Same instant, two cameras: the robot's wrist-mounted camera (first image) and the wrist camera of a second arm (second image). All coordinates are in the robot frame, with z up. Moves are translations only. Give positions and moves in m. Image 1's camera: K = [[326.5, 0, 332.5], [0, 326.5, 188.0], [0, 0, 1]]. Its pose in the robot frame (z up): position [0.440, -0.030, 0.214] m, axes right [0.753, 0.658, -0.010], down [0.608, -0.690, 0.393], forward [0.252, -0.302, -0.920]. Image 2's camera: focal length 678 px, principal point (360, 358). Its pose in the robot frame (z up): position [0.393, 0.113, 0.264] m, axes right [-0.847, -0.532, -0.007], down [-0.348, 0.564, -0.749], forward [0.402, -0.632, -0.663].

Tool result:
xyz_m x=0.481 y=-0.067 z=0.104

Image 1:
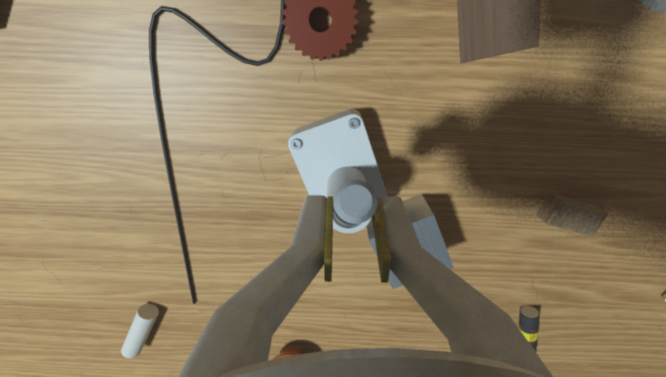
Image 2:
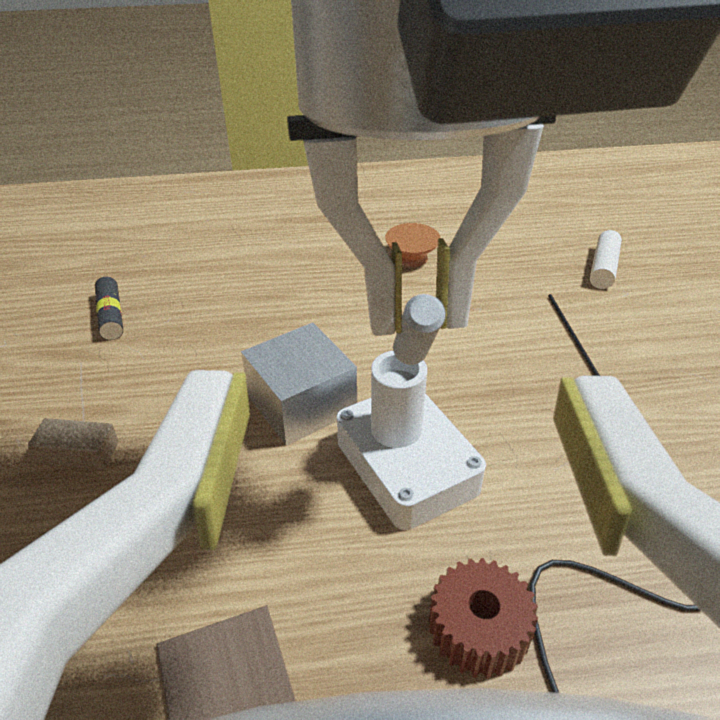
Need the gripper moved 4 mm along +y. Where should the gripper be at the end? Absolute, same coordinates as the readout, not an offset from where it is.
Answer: x=0.481 y=-0.063 z=0.104

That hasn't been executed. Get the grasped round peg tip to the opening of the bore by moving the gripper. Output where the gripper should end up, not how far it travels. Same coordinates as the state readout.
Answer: x=0.491 y=-0.077 z=0.081
